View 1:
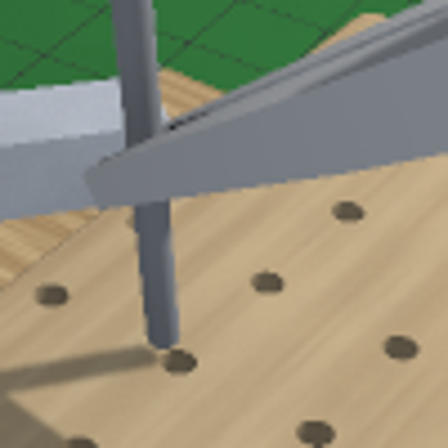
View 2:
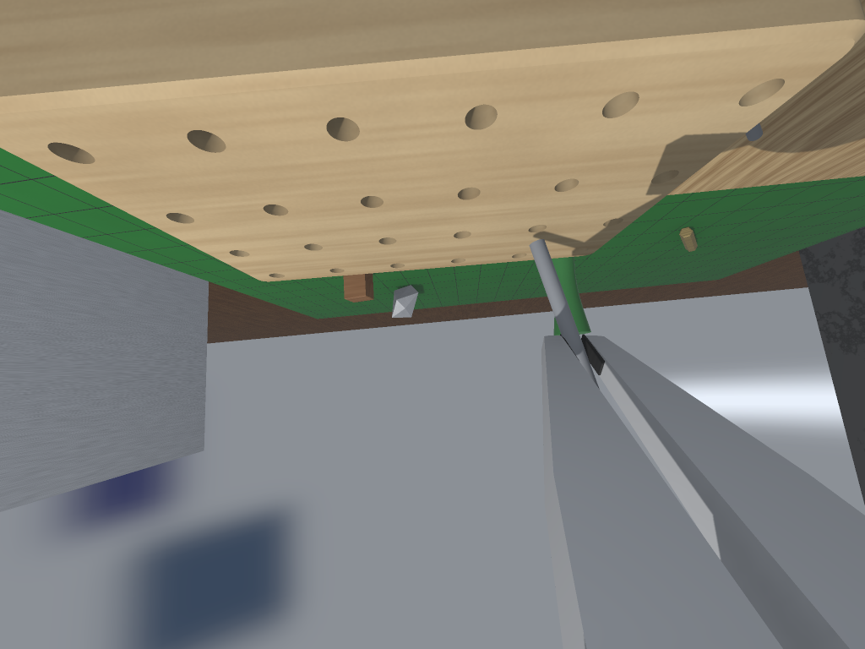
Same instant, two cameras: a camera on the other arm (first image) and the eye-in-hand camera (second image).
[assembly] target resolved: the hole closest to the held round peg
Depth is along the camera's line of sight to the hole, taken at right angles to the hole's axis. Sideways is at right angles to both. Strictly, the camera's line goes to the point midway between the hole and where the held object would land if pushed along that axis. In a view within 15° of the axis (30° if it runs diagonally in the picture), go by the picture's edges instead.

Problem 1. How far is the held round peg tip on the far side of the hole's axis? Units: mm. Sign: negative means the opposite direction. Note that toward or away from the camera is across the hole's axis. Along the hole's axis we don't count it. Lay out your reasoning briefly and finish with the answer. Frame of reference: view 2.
View 2: tip at [536, 242], hole at [537, 228]
View 1: tip at [163, 336], hole at [178, 362]
Let g be the gap along the axis, d the offset away from view 2's camera, and s the offset to the right in view 2
s ≈ -0.9 mm
In view 2 it looks 5.0 mm out along the axis: 0.92 g + 0.38 d = 5.0
In view 1 it looks -2.9 mm across the axis (right is positive): -0.97 d - 0.22 s = -2.9
Solving: g = 4.1 mm, d = 3.2 mm
So: +3.2

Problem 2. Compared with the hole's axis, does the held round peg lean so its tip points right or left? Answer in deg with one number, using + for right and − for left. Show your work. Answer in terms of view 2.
Tip at [536, 242]
30 mm back along its center line: [564, 317]
If it were straight, that would be at [547, 320]
The difference has a component of 17.4 px right
At about 2.94 px/mm, that's 17.4 / 2.94 = 5.9 mm
Its back end leans asin(5.9 / 30) = 11° that way, so its tip points left
So: -11
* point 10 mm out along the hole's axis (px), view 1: [182, 317]
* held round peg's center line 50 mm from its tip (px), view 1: [142, 117]
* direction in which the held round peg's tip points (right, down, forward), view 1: [0.07, 0.55, 0.83]
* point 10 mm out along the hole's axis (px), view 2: [540, 254]
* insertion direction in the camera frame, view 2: [-0.08, -0.99, 0.15]
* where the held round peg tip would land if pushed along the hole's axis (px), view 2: [535, 232]
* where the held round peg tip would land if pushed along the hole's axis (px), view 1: [162, 354]

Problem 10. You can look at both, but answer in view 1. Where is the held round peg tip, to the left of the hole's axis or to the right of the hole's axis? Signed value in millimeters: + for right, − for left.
-2.9
